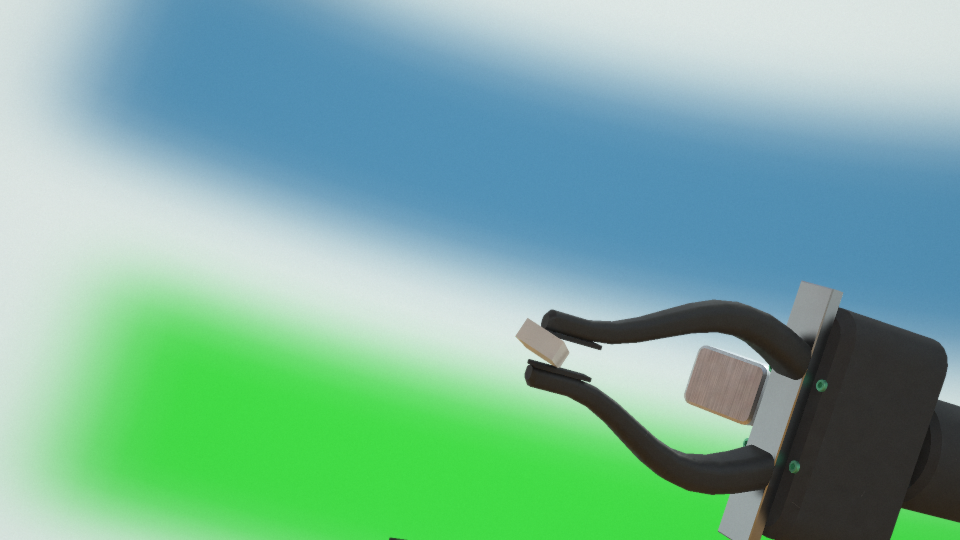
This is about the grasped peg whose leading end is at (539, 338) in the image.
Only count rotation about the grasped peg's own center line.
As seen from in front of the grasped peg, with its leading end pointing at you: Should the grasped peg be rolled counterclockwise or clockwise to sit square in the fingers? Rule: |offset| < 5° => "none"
Counterclockwise
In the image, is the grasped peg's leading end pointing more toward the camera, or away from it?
Toward
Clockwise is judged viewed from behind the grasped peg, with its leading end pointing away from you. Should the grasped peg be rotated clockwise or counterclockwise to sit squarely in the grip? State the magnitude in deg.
Clockwise, 15°
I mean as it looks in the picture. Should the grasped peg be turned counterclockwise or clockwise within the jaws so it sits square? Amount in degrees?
Counterclockwise, 15°
